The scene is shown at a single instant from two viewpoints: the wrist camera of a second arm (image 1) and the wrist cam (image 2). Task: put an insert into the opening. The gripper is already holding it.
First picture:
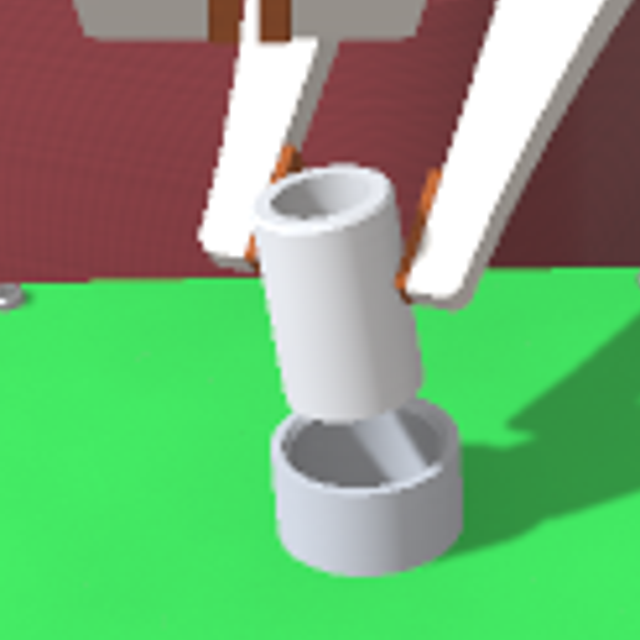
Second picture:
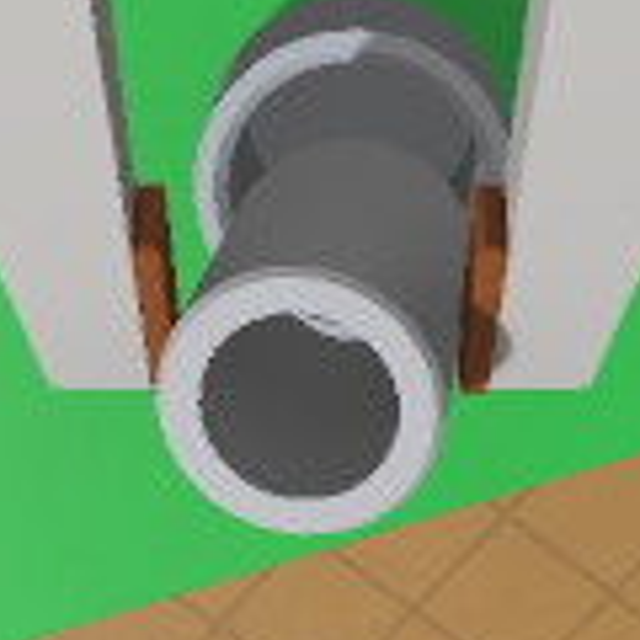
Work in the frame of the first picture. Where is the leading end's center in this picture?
[354, 384]

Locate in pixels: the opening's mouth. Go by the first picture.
[364, 440]

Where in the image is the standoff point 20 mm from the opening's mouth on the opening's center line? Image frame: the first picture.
[353, 291]

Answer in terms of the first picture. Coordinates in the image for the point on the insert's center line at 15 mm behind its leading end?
[334, 269]

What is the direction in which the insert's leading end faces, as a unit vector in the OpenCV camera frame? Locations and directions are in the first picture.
[0.18, 0.88, 0.44]

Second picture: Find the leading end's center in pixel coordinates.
[353, 259]

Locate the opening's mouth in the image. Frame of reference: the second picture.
[354, 192]

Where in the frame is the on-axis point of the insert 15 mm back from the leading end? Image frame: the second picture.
[321, 346]

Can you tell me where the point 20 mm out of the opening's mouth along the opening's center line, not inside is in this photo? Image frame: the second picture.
[347, 296]

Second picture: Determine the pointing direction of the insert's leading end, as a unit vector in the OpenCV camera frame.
[0.14, -0.48, 0.86]

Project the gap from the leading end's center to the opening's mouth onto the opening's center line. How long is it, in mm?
9 mm

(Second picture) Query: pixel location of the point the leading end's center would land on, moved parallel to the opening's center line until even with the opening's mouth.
[355, 216]

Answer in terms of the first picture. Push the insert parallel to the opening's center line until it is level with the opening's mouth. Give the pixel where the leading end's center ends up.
[359, 448]

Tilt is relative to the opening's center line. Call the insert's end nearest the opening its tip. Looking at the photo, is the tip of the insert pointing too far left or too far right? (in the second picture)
It's pointing too far right.

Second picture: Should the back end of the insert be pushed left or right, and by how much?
Right, 6°

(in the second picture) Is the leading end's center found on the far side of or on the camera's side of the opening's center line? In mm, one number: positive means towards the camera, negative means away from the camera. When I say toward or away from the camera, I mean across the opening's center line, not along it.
-2

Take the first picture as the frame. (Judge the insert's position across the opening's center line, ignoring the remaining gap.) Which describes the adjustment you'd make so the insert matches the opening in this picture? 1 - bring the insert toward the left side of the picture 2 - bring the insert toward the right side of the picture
2
